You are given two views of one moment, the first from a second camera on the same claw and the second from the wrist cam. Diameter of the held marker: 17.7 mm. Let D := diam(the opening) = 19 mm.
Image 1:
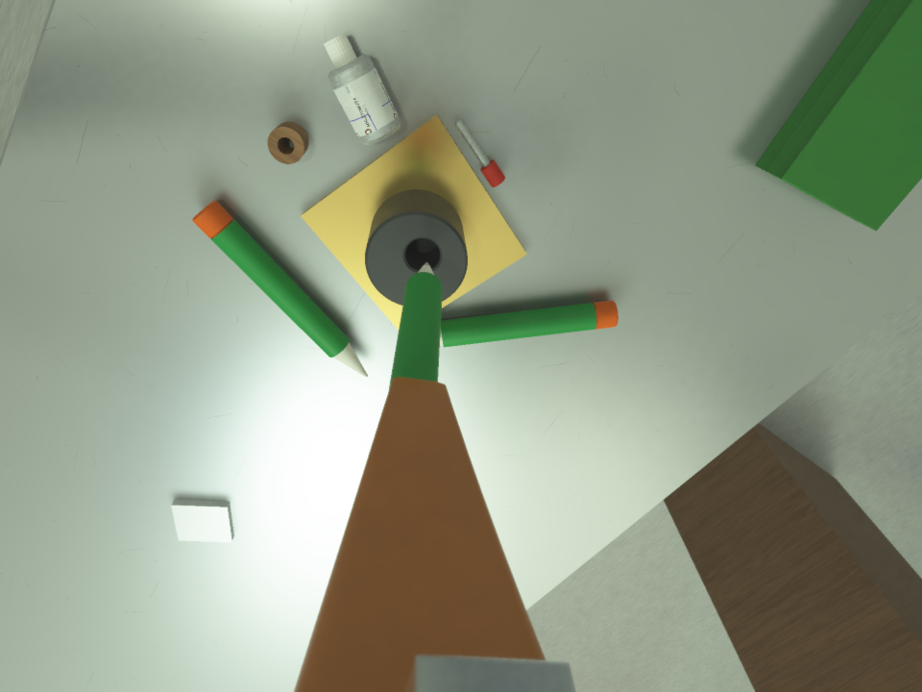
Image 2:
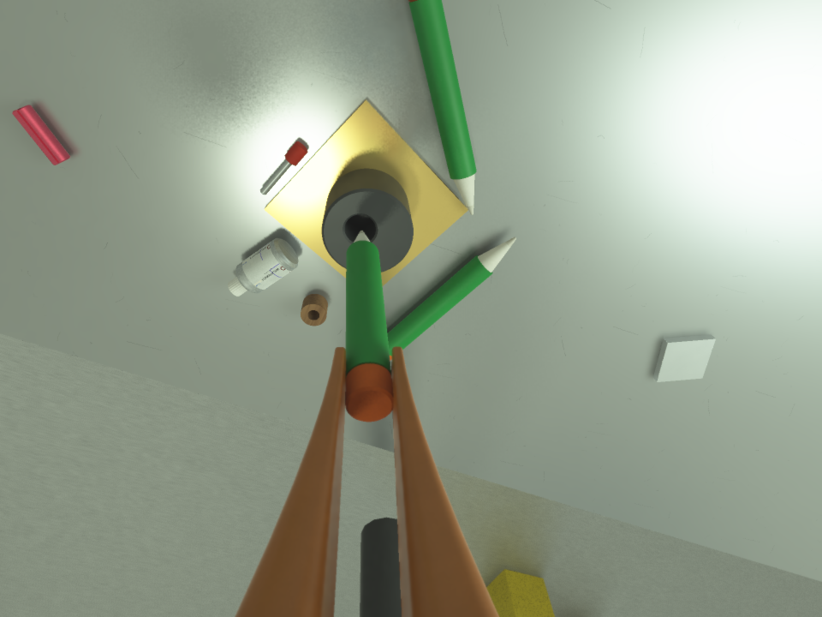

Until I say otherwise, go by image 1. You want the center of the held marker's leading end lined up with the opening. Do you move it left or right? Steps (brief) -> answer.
Leading end at (426, 264), opening at (422, 255)
Gap along the axis ≈ 8.2 mm
Pushed straight in, it lands at (426, 258)
Its miss has a component of 4.1 px right
Scale that way ≈ 1.86 px/mm
Offset = 4.1 / 1.86 = 2.2 mm
Final answer: Left

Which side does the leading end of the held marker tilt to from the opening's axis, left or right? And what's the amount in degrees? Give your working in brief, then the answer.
Leading end at (426, 264)
50 mm back along its center line: (421, 309)
If it were straight, that would be at (427, 307)
The difference has a component of 5.6 px left
At about 2.21 px/mm, that's 5.6 / 2.21 = 2.5 mm
Its rear end leans asin(2.5 / 50) = 3° that way, so its leading end points right
Final answer: Right, 3 degrees

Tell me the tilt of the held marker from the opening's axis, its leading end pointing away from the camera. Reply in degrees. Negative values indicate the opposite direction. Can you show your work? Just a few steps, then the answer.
Leading end at (426, 264)
50 mm back along its center line: (421, 309)
If it were straight, that would be at (427, 307)
The difference has a component of 2.1 px farther from the camera
At about 1.96 px/mm, that's 2.1 / 1.96 = 1.1 mm
Its rear end leans asin(1.1 / 50) = 1° that way, so its leading end points closer to the camera
Final answer: -1
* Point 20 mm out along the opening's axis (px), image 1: (422, 270)
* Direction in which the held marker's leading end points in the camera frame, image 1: [-0.01, -0.55, 0.83]
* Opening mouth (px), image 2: (360, 230)
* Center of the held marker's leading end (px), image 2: (361, 231)
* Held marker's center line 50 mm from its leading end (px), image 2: (363, 274)
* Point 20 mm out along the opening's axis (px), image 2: (359, 243)
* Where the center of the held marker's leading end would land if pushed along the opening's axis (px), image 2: (361, 226)
